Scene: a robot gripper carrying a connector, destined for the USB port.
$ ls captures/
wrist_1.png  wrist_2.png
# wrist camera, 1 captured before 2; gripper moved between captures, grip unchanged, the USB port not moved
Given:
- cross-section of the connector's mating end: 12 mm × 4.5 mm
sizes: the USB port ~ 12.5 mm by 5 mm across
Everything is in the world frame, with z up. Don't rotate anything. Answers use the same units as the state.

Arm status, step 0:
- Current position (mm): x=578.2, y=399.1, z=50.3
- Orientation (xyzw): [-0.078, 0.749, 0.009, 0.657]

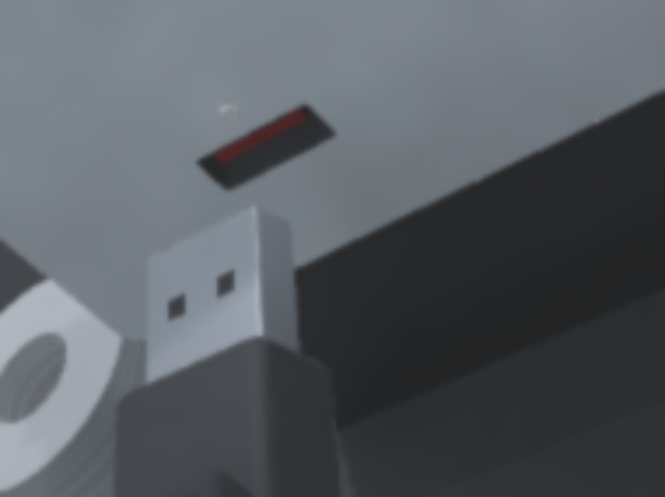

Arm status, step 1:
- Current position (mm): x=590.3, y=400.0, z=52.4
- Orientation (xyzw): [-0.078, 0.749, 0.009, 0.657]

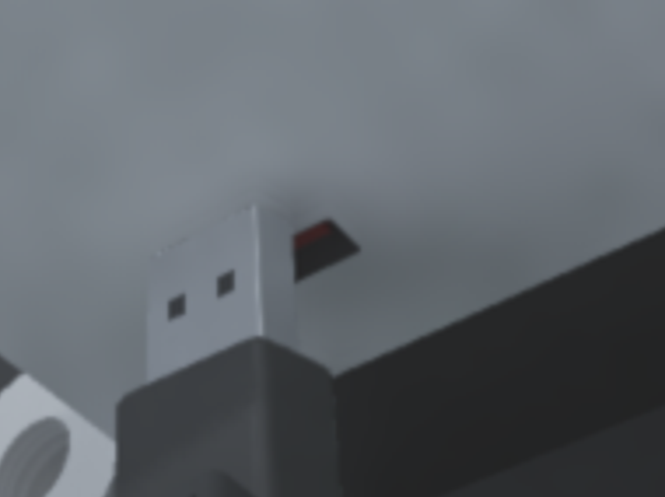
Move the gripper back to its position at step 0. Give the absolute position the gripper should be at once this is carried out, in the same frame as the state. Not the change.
x=578.2, y=399.1, z=50.3
